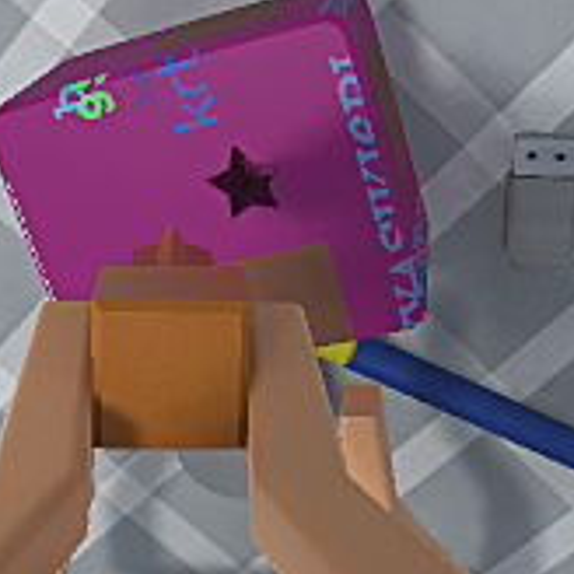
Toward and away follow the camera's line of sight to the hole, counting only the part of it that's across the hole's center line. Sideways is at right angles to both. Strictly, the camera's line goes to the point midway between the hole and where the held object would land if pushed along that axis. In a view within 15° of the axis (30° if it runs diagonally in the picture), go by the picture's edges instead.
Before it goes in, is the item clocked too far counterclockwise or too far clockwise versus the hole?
clockwise
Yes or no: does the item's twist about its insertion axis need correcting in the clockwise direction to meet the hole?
No
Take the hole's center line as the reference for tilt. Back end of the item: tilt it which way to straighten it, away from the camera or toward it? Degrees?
Away from the camera, 16°
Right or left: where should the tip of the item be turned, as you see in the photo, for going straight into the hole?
right
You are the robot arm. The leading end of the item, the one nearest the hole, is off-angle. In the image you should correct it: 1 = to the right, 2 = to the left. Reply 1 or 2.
1
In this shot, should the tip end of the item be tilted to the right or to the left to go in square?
It should be tilted to the right.
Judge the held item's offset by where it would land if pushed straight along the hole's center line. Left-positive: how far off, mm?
4.6 mm
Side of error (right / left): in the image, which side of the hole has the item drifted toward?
Left
